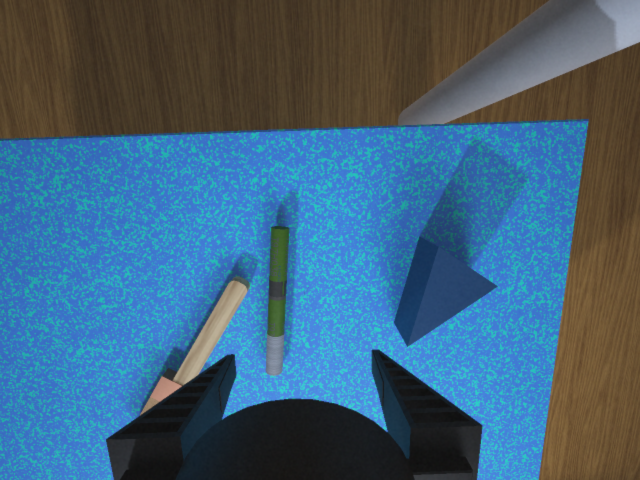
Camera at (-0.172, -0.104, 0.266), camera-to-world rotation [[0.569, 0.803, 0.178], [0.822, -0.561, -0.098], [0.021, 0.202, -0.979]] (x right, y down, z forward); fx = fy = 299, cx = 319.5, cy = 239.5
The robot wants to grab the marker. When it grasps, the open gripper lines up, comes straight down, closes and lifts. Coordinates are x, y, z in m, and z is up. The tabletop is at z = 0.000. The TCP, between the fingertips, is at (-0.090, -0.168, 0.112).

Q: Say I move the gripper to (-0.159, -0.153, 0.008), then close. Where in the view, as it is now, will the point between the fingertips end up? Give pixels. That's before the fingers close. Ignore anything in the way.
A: (276, 223)

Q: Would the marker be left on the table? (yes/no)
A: no
